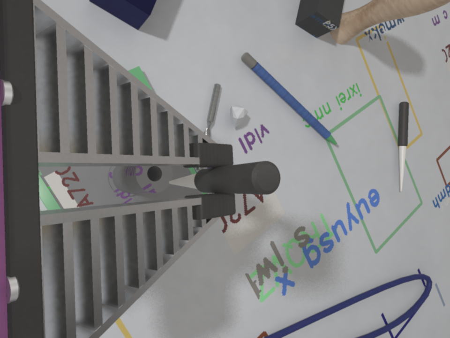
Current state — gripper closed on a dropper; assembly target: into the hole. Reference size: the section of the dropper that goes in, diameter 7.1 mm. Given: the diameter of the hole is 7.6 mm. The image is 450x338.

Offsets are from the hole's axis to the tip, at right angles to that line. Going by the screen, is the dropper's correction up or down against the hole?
The correction is up on the screen.

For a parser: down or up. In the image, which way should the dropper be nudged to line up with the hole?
up

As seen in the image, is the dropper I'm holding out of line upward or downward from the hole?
downward

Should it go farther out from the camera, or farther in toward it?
Farther in toward the camera, 6.1 mm.

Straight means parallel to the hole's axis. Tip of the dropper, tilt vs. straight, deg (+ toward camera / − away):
-6°

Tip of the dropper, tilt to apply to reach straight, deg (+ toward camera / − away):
6°
